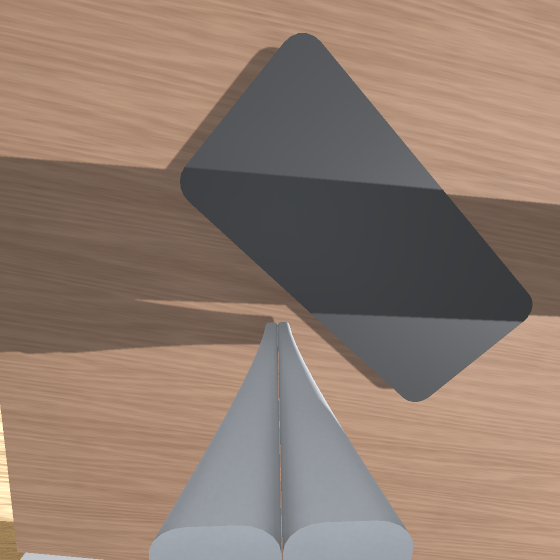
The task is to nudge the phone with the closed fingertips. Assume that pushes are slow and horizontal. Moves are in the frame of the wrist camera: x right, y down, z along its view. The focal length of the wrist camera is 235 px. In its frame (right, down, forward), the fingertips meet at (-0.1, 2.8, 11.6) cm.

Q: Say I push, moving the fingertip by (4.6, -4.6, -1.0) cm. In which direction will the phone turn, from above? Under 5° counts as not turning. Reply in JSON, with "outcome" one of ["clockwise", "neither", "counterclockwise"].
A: {"outcome": "neither"}

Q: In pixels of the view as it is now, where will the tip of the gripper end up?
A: (379, 238)
